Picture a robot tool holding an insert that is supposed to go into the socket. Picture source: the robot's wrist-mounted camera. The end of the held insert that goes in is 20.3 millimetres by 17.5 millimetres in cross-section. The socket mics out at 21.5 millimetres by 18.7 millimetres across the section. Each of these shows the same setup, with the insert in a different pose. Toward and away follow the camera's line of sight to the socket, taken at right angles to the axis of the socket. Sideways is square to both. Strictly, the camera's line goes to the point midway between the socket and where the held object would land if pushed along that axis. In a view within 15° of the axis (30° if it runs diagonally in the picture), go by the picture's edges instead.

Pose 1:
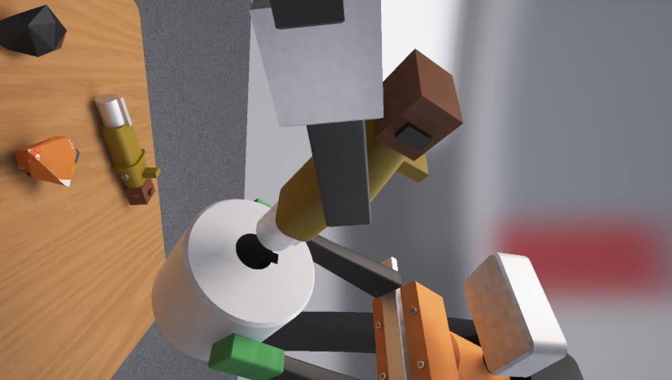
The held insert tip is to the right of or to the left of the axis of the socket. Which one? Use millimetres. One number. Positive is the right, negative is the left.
+0.7
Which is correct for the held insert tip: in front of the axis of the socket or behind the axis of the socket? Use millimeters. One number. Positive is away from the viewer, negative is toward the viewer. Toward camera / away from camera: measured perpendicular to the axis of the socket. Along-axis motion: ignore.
+2.5
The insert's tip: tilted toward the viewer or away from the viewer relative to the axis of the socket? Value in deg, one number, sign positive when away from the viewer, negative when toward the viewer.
+4
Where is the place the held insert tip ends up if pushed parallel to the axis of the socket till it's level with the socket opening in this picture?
[258, 249]
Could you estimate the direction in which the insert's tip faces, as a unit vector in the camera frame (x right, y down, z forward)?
[-0.57, 0.49, 0.66]

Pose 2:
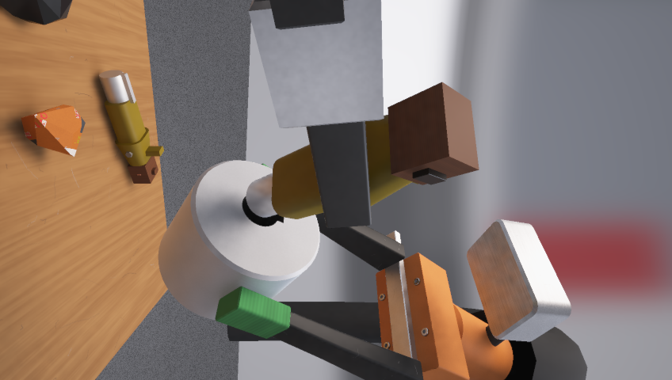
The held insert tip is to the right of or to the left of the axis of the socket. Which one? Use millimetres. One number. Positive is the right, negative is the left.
-2.6
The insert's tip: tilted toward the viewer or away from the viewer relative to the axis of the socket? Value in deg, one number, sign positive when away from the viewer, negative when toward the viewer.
+14
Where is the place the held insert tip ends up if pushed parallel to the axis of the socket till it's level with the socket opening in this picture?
[255, 206]
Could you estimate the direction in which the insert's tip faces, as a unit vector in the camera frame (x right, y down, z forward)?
[-0.68, 0.22, 0.70]

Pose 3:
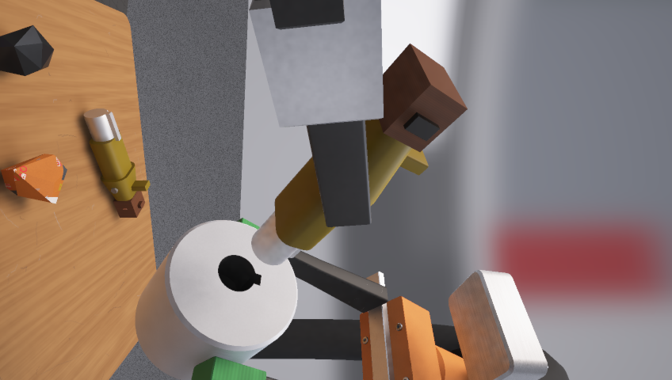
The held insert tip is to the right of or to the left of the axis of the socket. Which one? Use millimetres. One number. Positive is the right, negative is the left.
+2.5
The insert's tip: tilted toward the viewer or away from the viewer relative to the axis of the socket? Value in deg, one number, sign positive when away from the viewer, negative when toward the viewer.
-3
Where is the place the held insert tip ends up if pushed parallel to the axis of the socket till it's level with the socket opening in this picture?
[242, 274]
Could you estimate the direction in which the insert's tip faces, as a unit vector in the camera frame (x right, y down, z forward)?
[-0.59, 0.59, 0.55]

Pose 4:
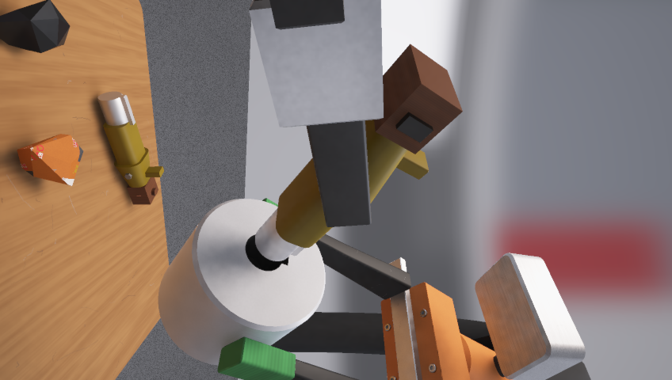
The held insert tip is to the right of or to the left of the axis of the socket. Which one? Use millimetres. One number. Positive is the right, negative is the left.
0.0
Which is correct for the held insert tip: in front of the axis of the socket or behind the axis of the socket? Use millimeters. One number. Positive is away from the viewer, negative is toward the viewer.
0.0
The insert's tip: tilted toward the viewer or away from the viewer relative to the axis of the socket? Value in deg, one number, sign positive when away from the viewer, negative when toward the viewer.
0
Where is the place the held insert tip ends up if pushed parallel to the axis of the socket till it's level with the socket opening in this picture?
[264, 252]
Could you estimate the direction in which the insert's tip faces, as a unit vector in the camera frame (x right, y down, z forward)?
[-0.57, 0.56, 0.60]

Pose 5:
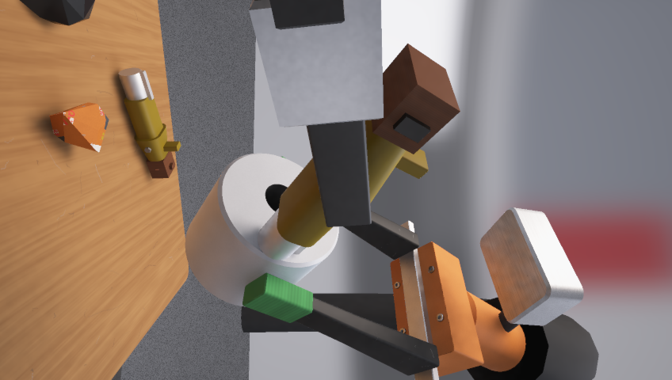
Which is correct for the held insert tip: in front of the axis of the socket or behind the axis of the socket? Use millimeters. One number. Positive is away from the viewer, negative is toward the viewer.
-23.5
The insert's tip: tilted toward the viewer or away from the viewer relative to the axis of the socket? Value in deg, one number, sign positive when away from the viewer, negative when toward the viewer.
0
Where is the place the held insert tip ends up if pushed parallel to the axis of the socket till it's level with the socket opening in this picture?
[274, 243]
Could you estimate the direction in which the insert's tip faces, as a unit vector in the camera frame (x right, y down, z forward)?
[-0.55, 0.56, 0.62]

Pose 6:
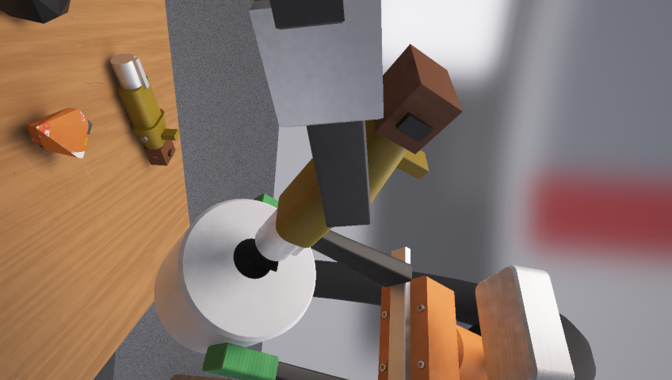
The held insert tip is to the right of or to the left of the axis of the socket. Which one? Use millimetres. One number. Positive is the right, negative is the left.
+3.7
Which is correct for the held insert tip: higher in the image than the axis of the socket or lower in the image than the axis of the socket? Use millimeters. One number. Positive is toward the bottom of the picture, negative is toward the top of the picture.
-3.8
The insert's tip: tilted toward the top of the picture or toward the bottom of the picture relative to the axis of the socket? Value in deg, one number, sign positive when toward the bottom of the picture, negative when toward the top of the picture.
+11
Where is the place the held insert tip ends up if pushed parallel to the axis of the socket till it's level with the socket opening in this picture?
[262, 251]
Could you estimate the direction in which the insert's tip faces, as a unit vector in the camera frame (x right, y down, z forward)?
[-0.57, 0.56, 0.60]

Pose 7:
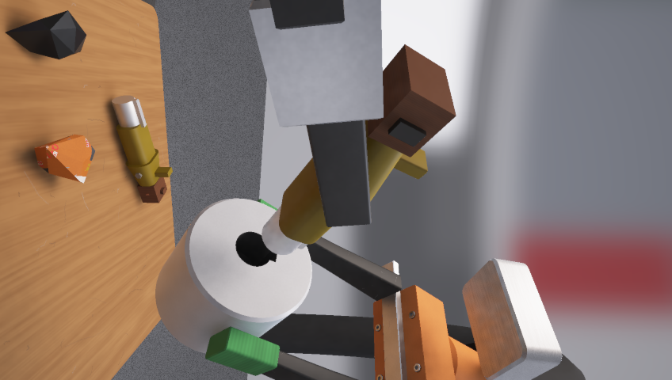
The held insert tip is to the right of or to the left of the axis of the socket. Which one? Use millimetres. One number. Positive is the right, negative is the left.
+5.0
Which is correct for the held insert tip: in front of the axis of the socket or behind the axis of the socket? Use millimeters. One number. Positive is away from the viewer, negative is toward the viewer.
-1.1
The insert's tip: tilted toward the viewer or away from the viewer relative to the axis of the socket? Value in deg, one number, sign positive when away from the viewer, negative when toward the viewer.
+4
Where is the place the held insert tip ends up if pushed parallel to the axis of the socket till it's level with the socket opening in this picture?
[260, 257]
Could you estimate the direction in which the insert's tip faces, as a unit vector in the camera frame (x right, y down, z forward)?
[-0.52, 0.53, 0.67]

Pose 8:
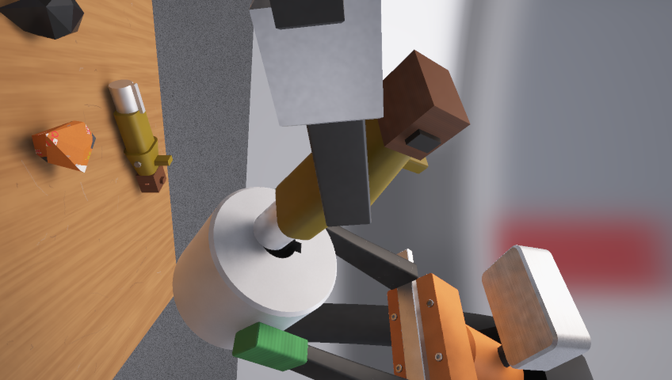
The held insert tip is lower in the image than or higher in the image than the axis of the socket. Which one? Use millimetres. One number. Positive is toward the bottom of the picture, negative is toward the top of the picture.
-4.8
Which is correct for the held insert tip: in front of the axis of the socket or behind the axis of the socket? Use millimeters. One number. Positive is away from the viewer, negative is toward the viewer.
-3.2
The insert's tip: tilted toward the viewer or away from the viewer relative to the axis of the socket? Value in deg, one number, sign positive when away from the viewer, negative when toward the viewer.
+3
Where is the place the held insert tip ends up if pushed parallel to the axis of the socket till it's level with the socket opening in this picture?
[266, 235]
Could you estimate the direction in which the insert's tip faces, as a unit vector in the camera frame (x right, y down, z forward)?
[-0.59, 0.48, 0.64]
